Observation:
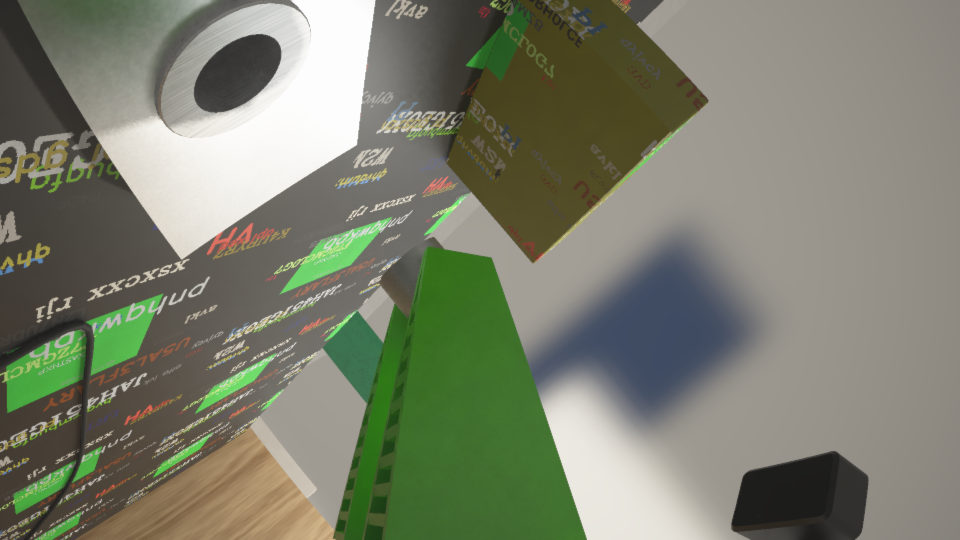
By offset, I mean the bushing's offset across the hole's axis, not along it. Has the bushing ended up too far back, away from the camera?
Yes

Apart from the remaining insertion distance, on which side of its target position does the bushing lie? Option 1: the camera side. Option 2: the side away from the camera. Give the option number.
2

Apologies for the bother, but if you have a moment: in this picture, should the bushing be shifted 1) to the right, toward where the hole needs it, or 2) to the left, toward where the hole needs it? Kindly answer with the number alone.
2

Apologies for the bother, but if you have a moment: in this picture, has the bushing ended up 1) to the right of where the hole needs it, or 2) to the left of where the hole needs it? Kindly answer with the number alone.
1
